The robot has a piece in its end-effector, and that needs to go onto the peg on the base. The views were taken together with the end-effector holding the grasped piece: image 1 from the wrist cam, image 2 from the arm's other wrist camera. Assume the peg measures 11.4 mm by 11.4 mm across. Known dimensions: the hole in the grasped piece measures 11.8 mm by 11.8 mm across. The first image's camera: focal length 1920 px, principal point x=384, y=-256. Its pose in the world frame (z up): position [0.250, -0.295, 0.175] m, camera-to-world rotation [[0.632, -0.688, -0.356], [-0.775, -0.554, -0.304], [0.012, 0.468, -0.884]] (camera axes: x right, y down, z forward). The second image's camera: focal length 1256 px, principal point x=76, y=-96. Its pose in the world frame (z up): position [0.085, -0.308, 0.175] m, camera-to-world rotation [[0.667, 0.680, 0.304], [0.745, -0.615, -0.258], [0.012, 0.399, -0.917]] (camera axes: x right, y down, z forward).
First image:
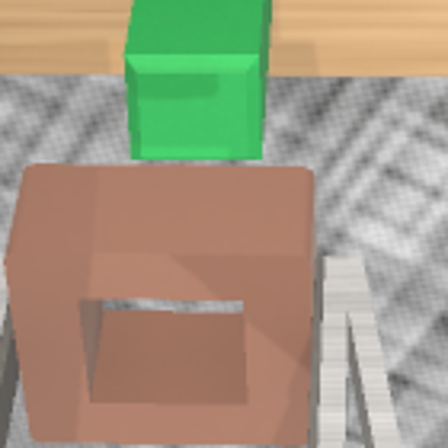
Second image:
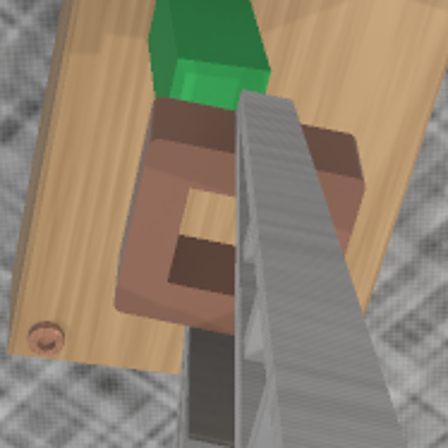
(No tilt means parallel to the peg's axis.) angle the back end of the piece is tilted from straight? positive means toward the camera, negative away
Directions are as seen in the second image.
+3°
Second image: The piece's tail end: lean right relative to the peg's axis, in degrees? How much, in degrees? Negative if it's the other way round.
-6
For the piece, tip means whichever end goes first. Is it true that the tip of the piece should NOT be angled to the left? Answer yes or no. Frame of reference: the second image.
no
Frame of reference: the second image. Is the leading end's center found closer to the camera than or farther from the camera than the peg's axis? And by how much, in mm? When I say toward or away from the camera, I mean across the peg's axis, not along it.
0.0 mm
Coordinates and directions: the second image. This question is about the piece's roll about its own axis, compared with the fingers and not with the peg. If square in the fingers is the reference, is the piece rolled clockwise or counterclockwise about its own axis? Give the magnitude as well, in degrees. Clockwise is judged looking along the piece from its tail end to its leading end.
0°
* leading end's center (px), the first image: x=175, y=260
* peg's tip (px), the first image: x=193, y=116
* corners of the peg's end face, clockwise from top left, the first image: x=136, y=72, x=245, y=72, x=248, y=158, x=141, y=158
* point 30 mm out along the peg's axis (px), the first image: x=160, y=385
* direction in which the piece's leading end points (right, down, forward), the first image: [0.00, -0.57, 0.82]
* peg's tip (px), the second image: x=216, y=110
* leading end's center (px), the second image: x=234, y=198
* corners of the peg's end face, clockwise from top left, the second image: x=186, y=72, x=261, y=82, x=244, y=146, x=171, y=136
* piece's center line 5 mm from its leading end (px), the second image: x=234, y=226
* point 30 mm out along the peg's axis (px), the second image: x=250, y=277
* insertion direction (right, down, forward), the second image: [-0.01, -0.40, 0.92]
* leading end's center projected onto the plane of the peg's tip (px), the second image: x=215, y=110
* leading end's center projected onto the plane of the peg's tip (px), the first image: x=193, y=116
